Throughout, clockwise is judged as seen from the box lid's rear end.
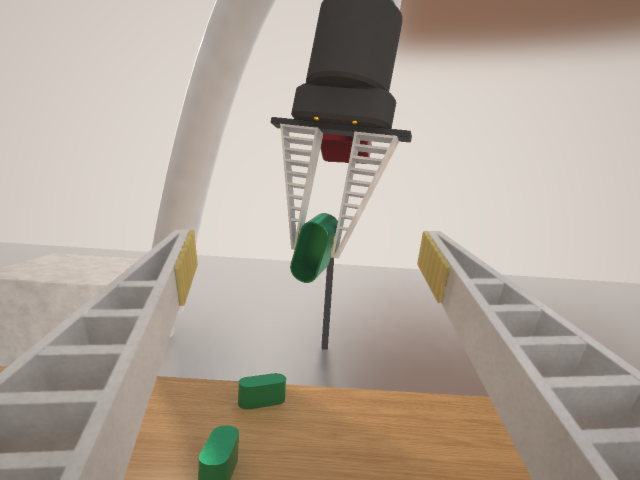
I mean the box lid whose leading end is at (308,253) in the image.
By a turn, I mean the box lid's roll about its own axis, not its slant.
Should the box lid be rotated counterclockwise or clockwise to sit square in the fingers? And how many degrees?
clockwise, 13°
